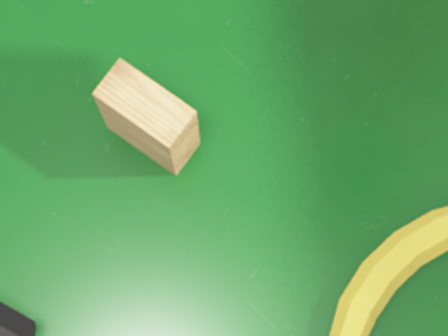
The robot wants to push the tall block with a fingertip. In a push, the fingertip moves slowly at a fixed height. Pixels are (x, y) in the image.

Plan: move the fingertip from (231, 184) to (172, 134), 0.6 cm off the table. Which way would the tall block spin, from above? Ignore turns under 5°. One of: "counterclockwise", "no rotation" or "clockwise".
counterclockwise
